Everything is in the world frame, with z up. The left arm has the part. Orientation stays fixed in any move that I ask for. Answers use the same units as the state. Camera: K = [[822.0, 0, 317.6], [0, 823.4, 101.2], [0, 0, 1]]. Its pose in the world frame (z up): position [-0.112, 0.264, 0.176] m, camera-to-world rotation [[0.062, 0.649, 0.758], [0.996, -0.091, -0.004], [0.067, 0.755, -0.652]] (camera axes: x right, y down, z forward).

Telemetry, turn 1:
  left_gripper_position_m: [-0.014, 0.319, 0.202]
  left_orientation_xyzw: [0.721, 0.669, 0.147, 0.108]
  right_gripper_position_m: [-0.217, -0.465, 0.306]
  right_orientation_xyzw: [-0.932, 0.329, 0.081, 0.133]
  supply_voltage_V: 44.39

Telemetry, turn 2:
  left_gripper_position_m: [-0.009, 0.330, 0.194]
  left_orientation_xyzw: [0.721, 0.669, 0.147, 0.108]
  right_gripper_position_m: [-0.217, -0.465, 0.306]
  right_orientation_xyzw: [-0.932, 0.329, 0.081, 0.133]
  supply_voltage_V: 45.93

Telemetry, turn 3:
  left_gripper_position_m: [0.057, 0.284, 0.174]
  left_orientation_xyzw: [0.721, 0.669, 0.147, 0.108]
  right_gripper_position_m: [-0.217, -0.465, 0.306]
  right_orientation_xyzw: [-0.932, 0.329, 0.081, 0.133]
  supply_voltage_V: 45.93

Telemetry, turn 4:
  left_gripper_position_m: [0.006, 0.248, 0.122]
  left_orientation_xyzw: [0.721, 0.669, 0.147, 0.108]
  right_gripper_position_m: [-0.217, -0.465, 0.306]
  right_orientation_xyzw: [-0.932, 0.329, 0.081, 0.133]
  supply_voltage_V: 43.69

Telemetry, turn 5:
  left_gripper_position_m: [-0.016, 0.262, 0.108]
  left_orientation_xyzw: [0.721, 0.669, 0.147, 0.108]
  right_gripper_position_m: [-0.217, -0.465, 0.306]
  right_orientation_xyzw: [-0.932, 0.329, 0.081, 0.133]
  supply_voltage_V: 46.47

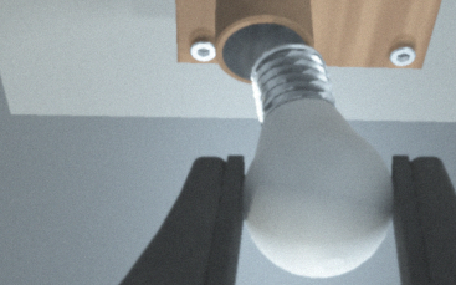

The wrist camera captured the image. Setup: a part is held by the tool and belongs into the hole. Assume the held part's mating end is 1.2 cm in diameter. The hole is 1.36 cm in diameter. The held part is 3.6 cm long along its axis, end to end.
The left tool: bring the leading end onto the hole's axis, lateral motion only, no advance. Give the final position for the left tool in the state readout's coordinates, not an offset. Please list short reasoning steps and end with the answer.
Now at [-0.016, 0.262, 0.108]
Move by [-0.001, -0.004, 0.000]
x: -0.016 - 0.001 = -0.017
y: 0.262 - 0.004 = 0.258
z: 0.108 + 0.000 = 0.108
=> [-0.017, 0.258, 0.108]
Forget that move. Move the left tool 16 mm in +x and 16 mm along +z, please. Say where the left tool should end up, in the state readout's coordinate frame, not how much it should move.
[0.000, 0.262, 0.124]
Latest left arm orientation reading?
[0.721, 0.669, 0.147, 0.108]
